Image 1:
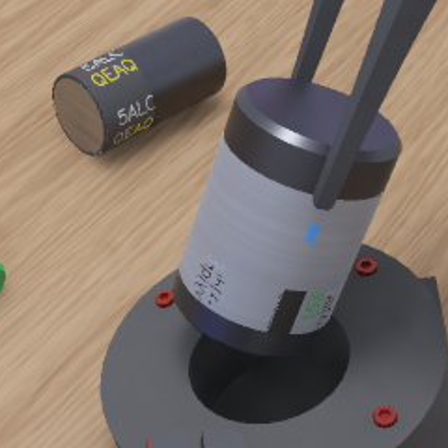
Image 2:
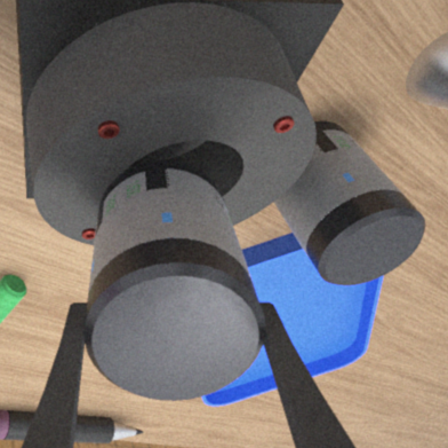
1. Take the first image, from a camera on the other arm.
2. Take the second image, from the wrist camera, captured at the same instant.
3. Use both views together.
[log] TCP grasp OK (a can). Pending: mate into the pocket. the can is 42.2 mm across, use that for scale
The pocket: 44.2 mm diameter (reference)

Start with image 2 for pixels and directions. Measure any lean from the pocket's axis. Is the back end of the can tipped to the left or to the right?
left
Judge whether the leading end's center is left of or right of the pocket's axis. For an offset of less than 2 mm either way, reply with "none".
left
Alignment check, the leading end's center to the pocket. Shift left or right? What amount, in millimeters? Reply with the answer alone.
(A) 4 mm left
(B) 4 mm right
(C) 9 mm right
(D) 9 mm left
C
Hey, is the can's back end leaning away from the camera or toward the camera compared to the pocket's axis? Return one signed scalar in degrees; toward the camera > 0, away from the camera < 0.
33
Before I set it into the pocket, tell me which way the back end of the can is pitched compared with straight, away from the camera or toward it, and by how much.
Toward the camera by 33°
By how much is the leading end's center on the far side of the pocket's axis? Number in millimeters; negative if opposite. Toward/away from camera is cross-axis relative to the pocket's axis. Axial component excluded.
1
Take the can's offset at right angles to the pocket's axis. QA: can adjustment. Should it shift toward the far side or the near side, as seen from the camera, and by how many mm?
Near side, 1 mm
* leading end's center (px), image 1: x=244, y=314
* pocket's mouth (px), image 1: x=267, y=358
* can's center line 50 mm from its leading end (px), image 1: x=307, y=151
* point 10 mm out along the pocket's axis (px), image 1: x=260, y=334
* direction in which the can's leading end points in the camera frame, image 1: [-0.24, 0.81, 0.53]
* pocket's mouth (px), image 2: x=179, y=182
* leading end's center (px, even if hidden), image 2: x=161, y=216
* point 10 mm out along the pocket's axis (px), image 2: x=186, y=207
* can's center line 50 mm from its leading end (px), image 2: x=171, y=313
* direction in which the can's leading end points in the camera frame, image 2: [0.01, -0.53, 0.85]
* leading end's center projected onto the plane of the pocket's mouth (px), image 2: x=155, y=190
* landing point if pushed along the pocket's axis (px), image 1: x=252, y=339
